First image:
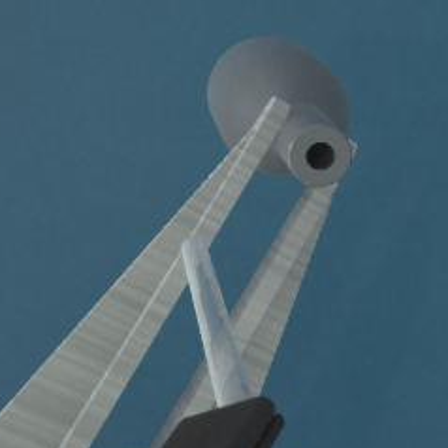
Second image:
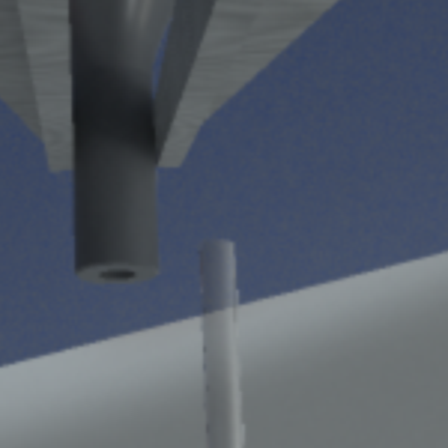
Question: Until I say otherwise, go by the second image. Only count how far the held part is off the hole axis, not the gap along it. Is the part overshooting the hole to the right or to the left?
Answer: right

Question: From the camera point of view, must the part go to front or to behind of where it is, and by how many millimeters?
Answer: To behind, 25.8 mm

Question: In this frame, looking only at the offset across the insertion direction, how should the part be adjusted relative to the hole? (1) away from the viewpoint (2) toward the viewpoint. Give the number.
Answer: 1

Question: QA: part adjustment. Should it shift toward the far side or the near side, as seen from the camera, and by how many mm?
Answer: Far side, 25.8 mm
